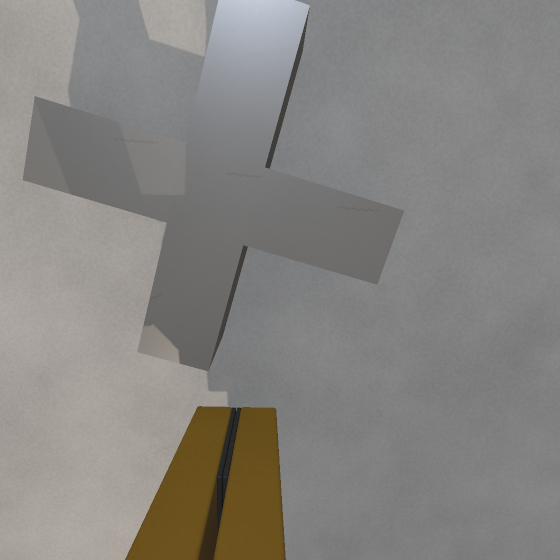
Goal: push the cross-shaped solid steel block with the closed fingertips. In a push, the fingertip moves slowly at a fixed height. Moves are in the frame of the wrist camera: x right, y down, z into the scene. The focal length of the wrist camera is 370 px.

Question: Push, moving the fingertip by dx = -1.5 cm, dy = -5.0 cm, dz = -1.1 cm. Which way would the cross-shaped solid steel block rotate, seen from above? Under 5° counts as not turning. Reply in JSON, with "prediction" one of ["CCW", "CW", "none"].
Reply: {"prediction": "CW"}
